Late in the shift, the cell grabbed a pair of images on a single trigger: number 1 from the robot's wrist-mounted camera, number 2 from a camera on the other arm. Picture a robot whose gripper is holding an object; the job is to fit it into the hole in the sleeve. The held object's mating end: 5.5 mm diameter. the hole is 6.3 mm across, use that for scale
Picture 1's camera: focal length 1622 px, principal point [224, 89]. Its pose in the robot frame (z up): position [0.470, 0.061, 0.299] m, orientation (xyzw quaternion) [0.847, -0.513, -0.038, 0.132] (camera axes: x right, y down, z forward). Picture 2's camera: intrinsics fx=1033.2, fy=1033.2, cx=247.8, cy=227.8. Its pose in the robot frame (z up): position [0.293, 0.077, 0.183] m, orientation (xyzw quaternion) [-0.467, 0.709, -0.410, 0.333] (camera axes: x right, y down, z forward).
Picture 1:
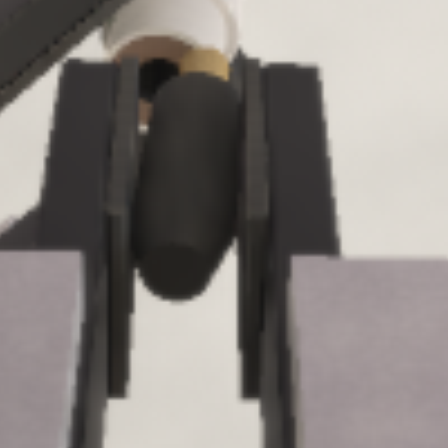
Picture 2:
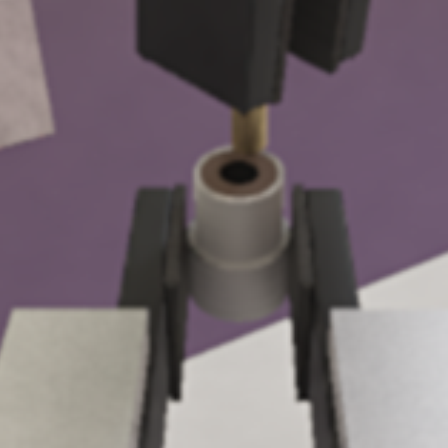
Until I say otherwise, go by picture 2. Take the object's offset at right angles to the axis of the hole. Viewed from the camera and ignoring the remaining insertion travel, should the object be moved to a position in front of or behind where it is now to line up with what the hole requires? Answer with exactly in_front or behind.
in_front

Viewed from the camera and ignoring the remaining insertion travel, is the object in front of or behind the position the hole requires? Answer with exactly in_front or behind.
behind

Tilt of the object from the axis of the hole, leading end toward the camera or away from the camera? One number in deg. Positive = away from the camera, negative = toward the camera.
0

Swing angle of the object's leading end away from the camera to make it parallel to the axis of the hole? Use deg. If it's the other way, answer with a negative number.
0

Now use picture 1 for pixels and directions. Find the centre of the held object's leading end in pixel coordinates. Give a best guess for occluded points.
[205, 64]

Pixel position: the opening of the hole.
[159, 82]

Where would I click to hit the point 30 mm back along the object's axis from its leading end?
[184, 212]

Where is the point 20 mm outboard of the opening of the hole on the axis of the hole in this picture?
[141, 176]

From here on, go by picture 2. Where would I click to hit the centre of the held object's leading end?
[248, 147]

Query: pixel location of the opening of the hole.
[239, 172]

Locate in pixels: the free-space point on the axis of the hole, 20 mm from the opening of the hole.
[239, 58]

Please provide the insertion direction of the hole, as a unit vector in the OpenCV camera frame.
[-0.01, 0.75, 0.66]

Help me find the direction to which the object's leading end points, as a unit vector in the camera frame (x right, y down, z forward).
[-0.01, 0.75, 0.66]

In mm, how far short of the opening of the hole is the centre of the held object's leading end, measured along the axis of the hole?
0.4 mm

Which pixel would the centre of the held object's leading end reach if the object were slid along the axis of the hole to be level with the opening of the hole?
[248, 150]

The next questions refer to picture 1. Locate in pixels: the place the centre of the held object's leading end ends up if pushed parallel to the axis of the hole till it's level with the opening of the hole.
[205, 62]
